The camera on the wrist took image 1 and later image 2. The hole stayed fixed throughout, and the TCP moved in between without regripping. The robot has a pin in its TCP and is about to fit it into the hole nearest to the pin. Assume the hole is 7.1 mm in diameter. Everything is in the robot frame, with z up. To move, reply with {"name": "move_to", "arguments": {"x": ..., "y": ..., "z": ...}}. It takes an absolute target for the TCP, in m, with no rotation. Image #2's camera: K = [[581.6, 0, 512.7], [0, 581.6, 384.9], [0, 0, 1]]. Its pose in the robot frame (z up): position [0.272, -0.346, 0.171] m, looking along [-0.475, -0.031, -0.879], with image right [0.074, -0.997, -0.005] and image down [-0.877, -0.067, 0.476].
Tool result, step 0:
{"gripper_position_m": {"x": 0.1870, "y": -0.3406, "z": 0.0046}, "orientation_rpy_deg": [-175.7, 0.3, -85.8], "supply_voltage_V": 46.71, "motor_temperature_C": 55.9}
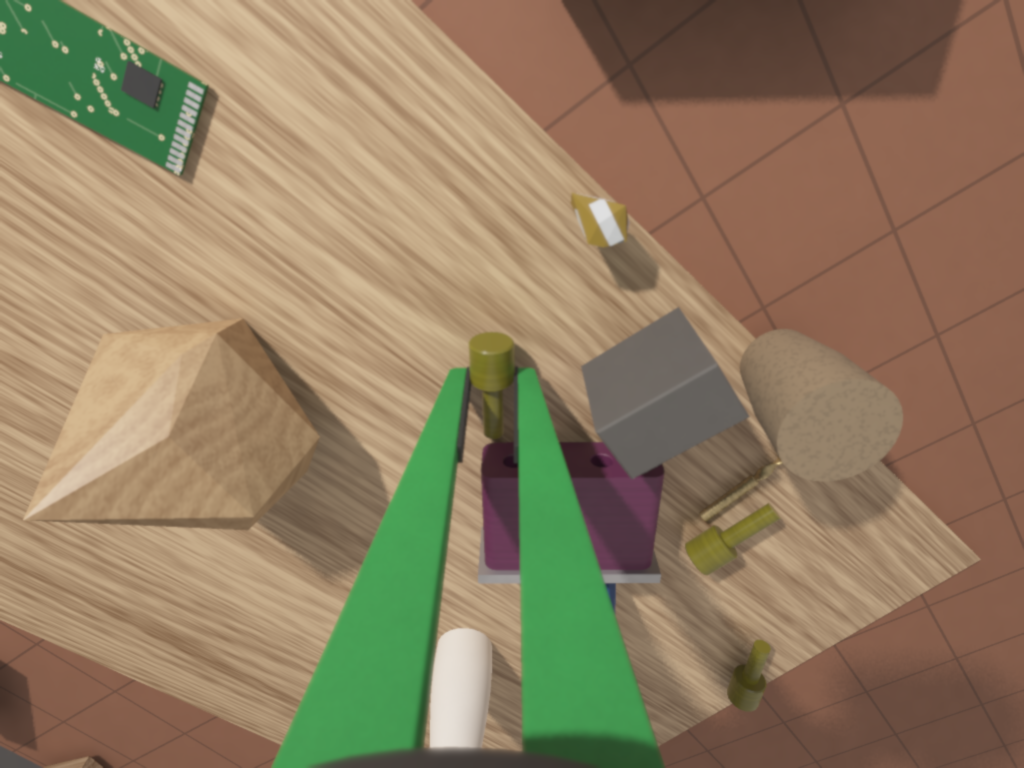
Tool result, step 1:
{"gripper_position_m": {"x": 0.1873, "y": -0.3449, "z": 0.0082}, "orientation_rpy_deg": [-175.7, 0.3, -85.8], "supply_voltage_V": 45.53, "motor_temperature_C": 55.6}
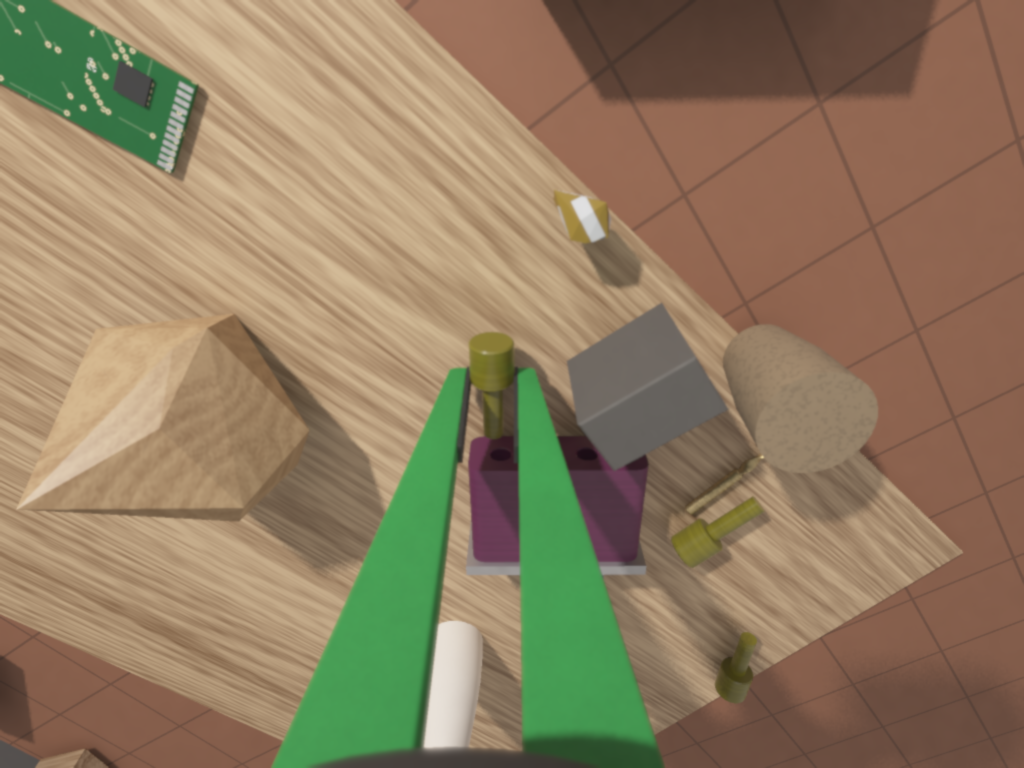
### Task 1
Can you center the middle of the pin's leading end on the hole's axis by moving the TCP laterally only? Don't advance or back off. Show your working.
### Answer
Now at {"x": 0.1873, "y": -0.3449, "z": 0.0082}
Move by {"x": 0.0002, "y": -0.0024, "z": 0.0021}
x: 0.1873 + 0.0002 = 0.1875
y: -0.3449 - 0.0024 = -0.3473
z: 0.0082 + 0.0021 = 0.0103
=> {"name": "move_to", "arguments": {"x": 0.1875, "y": -0.3473, "z": 0.0103}}
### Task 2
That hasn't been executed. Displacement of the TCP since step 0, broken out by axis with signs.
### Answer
{"x": 0.0003, "y": -0.0043, "z": 0.0036}
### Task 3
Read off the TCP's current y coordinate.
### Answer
-0.3449
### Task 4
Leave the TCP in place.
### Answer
{"name": "move_to", "arguments": {"x": 0.1873, "y": -0.3449, "z": 0.0082}}
